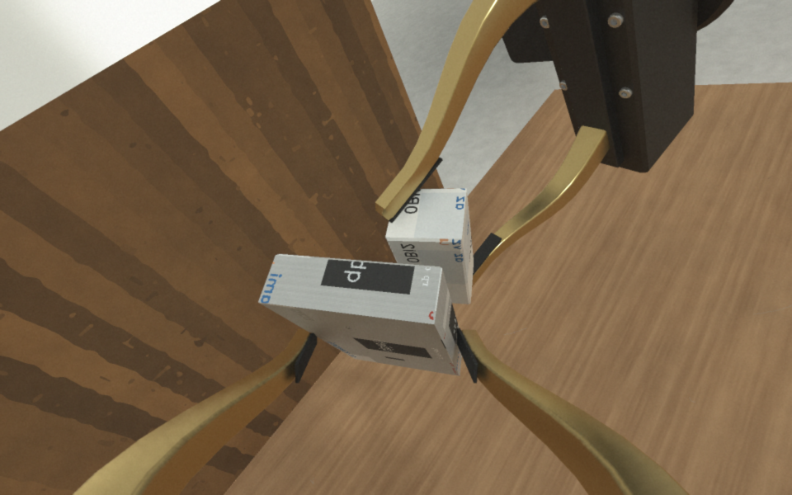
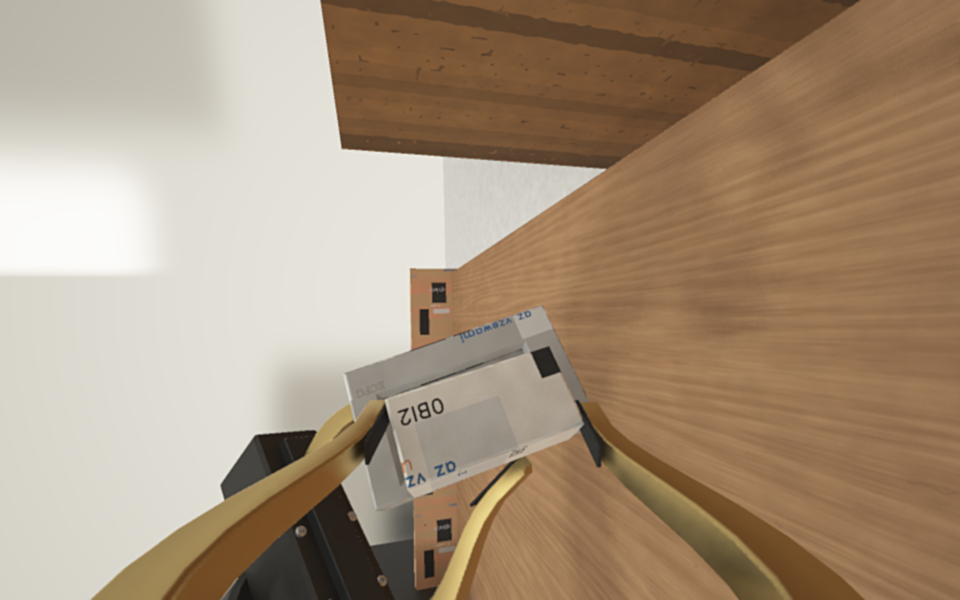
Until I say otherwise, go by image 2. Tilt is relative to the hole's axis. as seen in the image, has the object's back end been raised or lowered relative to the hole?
it's been raised.
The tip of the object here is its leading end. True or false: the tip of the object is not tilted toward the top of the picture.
True
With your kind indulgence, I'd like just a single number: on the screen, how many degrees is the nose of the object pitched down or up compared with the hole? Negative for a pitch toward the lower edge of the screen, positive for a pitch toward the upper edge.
-3°
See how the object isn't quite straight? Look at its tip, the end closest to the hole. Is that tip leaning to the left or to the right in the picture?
Left
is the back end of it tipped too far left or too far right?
right
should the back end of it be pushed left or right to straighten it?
left
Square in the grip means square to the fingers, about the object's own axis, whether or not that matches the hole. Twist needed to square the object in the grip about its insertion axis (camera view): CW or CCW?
CW
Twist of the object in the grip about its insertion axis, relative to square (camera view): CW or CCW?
CCW
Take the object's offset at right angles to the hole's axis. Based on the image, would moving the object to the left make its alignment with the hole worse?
No
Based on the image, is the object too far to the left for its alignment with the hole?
No
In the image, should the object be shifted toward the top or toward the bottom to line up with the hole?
Toward the top
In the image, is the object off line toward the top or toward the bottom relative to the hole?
Toward the bottom
